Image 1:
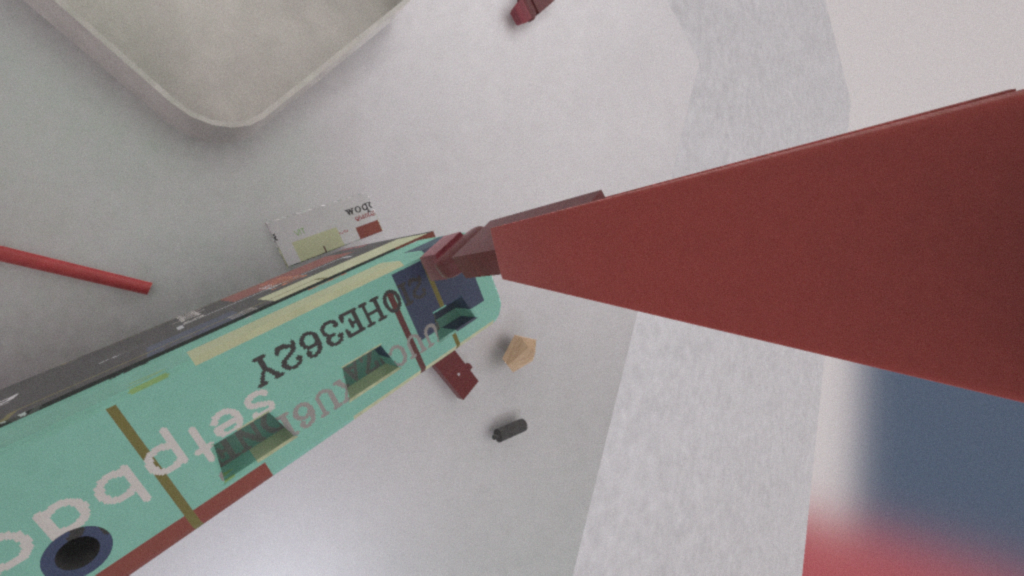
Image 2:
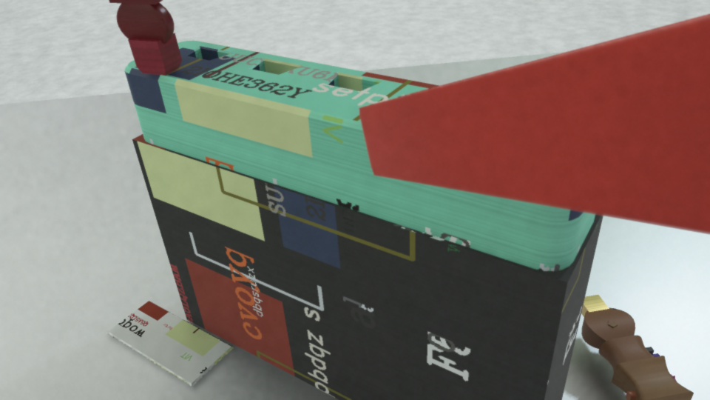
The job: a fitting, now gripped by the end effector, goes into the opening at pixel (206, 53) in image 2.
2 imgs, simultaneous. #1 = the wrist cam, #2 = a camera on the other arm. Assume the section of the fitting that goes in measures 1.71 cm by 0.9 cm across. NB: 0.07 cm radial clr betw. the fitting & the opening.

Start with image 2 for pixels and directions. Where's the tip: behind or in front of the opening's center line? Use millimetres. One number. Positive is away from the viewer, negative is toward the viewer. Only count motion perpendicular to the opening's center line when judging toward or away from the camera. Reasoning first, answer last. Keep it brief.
Image 2: tip at [159, 70], opening at [206, 53]
Image 1: tip at [435, 257], opening at [453, 316]
Let g be the gap along the axis, d the offset away from image 2's camera, and s the offset to the right in image 2
s ≈ -19.9 mm
In image 2 it looks -3.9 mm out along the axis: 0.95 g + 0.3 d + 0.01 s = -3.9
In image 1 it looks -9.0 mm out along the axis: 0.56 g + 0.82 d - 0.09 s = -9.0
Solving: g = 0.3 mm, d = -13.4 mm
=> -13.4
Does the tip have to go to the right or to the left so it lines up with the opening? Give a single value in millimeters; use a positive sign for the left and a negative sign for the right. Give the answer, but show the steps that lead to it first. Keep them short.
Tip at [159, 70], opening at [206, 53]
Gap along the axis ≈ 0.4 mm
Pushed straight in, it lands at [159, 71]
Its miss has a component of 49.9 px to the left
Scale that way ≈ 2.51 px/mm
Offset = 49.9 / 2.51 = 19.9 mm
=> -19.9
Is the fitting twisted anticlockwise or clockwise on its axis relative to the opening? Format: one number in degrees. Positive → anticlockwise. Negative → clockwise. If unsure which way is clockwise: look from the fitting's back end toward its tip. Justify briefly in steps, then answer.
Across its tip, its midline runs from [145, 69] to [173, 71]
Matched to the opening, that would run from [148, 67] to [171, 73]
So it's rolled about 15° anticlockwise
=> +15
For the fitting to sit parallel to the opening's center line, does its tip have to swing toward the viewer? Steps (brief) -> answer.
If it were straight, the fitting would be seen about 71° from end-on
It's seen about 69° from end-on
Its back end leans 71 - 69 = 2° toward the viewer, so its tip points away from the viewer
=> yes
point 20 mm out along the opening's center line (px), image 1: [486, 319]
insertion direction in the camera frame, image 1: [-0.67, 0.00, 0.74]
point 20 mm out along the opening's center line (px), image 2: [196, 5]
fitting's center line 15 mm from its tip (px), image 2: [148, 33]
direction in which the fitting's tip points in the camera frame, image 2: [0.07, 0.80, 0.59]
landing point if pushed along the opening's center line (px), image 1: [434, 257]
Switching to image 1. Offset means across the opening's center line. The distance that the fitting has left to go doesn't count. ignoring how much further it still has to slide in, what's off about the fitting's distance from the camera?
it's too close
